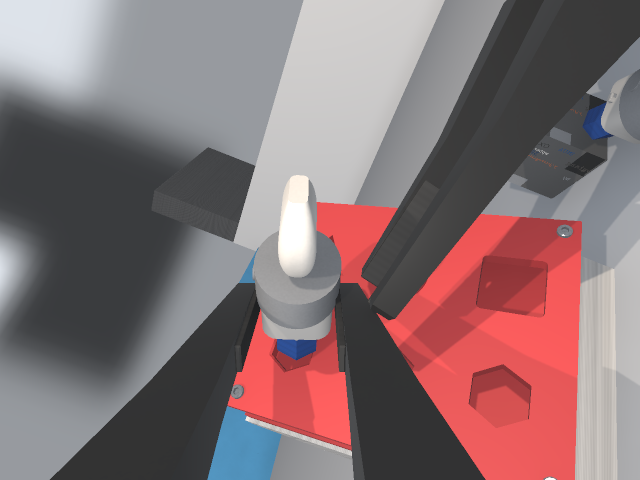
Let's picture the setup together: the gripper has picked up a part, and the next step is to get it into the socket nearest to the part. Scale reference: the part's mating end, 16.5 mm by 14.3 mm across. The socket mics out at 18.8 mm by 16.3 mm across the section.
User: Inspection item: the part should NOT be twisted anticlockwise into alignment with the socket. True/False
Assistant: True
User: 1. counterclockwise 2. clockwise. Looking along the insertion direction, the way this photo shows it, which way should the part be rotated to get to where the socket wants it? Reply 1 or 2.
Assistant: 2
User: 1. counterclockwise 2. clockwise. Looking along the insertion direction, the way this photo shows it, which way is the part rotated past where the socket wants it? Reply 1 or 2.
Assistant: 1
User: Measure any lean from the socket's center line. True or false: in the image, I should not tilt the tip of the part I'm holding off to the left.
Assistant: True
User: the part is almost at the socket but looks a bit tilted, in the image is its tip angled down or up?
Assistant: its tip is angled down.
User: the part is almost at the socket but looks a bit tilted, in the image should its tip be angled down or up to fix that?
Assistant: its tip should be angled up.
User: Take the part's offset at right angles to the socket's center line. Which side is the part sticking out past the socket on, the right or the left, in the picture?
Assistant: right
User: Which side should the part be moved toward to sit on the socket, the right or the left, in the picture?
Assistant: left
